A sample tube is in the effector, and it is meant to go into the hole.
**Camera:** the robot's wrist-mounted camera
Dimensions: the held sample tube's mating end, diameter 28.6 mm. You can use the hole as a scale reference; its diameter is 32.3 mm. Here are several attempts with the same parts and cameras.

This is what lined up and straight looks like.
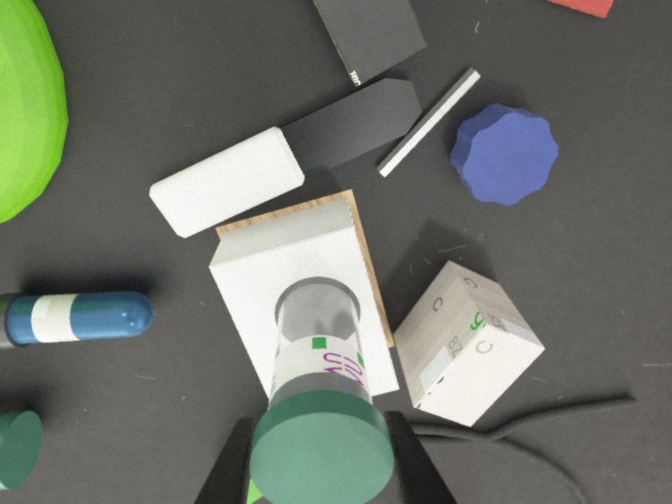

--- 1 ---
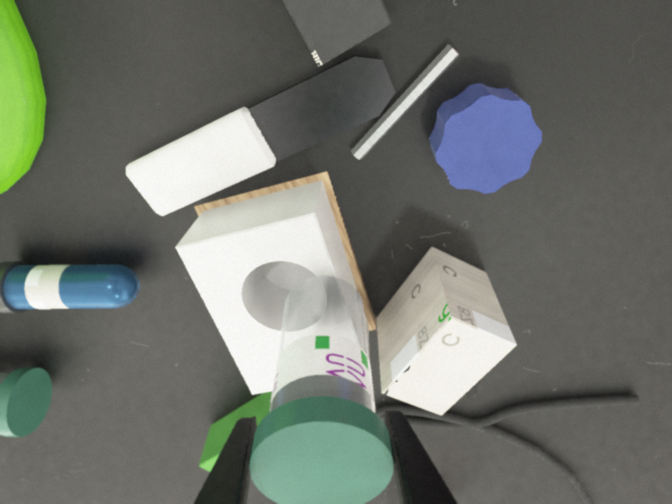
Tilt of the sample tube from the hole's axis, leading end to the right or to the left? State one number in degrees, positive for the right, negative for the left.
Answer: -4

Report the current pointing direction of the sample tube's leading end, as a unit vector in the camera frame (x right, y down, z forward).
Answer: [-0.02, -0.49, 0.87]

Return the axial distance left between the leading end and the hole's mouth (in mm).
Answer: 3.8 mm
